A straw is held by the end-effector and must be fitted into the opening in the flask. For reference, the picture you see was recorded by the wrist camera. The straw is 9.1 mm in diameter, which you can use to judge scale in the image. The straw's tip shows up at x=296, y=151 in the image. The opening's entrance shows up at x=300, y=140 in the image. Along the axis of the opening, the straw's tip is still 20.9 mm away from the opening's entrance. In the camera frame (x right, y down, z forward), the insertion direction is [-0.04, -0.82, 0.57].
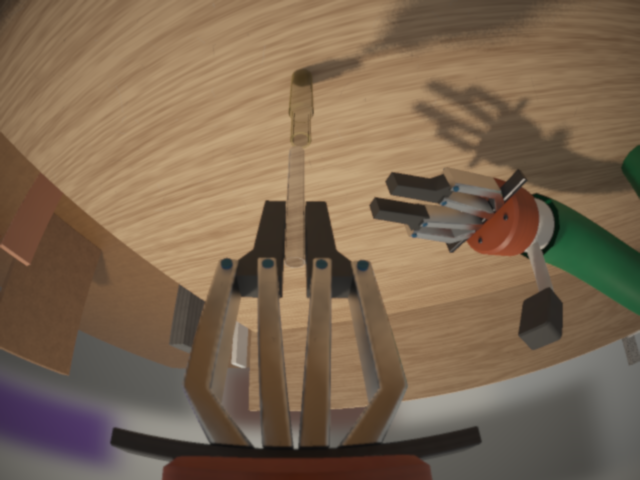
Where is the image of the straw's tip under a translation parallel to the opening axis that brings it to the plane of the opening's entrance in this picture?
x=297, y=131
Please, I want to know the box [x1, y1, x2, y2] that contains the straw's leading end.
[288, 145, 304, 157]
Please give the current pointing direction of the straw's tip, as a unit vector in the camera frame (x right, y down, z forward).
[-0.04, -0.82, 0.57]
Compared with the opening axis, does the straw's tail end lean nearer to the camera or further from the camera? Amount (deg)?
0°
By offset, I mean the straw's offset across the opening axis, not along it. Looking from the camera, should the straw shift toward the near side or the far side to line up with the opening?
Far side
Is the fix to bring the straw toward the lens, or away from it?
Away from the lens, 7.4 mm.
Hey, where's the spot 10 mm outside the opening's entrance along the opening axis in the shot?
x=300, y=150
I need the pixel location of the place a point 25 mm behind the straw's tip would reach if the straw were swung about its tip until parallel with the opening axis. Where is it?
x=295, y=182
